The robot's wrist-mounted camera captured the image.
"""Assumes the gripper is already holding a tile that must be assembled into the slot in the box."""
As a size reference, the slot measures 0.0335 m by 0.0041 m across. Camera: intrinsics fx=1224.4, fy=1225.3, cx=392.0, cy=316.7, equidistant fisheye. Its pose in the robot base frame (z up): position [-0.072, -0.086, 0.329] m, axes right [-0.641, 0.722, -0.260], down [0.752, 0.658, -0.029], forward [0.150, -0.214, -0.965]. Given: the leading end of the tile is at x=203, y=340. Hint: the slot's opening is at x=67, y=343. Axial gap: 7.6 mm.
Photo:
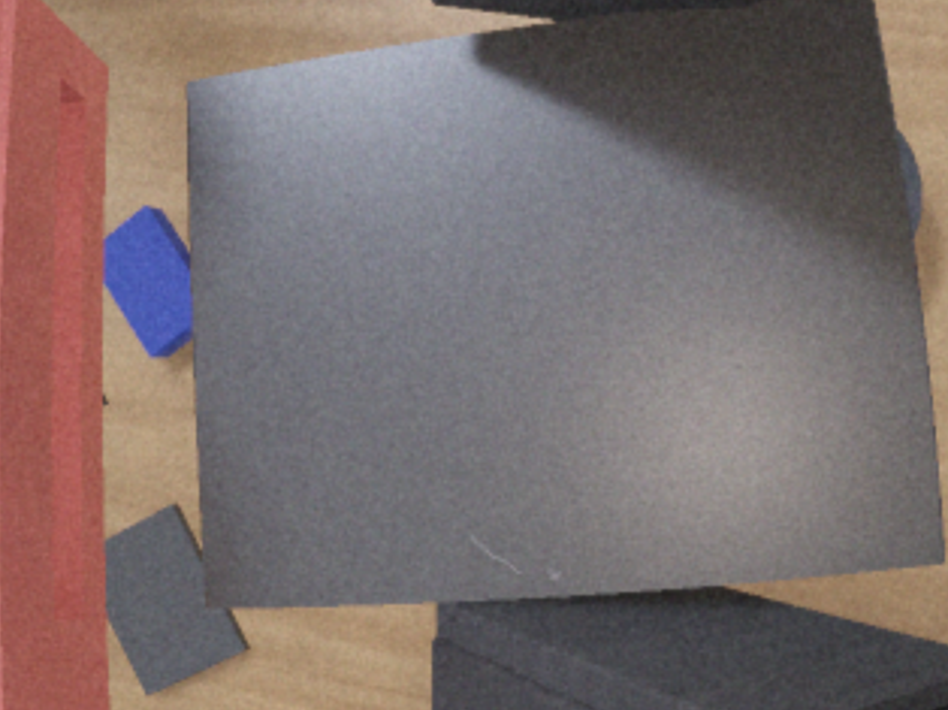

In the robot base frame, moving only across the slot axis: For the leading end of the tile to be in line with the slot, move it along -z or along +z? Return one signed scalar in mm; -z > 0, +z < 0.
-3.7

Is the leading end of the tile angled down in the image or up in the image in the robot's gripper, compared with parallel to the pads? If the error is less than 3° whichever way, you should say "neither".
down

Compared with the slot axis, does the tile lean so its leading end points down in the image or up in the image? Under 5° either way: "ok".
ok

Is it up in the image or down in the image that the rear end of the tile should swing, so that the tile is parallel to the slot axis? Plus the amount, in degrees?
1° down

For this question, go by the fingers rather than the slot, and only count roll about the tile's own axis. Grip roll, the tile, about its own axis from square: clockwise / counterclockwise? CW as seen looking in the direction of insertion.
clockwise

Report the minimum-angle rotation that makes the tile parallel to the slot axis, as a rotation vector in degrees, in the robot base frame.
[-4, -4, -1]

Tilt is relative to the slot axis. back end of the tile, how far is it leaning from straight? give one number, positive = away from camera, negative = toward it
-6°

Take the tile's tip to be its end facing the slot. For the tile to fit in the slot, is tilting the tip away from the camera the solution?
No

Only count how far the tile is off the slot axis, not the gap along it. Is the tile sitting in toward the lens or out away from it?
out

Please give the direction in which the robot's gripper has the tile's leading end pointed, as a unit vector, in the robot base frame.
[0.73, -0.68, -0.01]

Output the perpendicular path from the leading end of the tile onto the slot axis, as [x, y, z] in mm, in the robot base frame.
[-0.5, 0.0, 3.7]

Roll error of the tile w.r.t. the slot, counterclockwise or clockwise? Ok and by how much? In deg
3° counterclockwise
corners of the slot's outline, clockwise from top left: x=61, y=77, x=86, y=100, x=83, y=618, x=54, y=620
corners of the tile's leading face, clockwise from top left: x=184, y=82, x=207, y=98, x=227, y=604, x=204, y=609
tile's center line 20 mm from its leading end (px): x=521, y=308
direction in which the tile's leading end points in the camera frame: [-0.96, 0.10, 0.26]
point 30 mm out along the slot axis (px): x=564, y=302
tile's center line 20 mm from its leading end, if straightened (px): x=526, y=315
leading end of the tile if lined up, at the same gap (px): x=182, y=334
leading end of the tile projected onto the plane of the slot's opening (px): x=91, y=349
